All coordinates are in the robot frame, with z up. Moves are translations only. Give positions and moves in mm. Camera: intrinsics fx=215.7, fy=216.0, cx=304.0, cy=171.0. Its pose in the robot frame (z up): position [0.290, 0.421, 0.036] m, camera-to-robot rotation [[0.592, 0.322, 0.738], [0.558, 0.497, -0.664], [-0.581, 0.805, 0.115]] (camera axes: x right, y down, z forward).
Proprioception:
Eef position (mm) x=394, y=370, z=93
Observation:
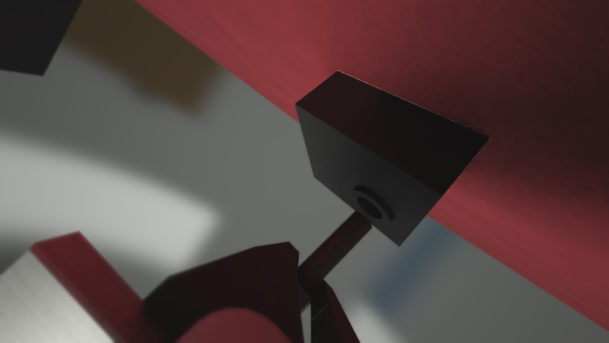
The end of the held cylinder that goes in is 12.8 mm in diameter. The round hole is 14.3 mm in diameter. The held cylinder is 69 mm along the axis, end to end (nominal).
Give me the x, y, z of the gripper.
x=394, y=370, z=93
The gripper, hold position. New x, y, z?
x=394, y=370, z=93
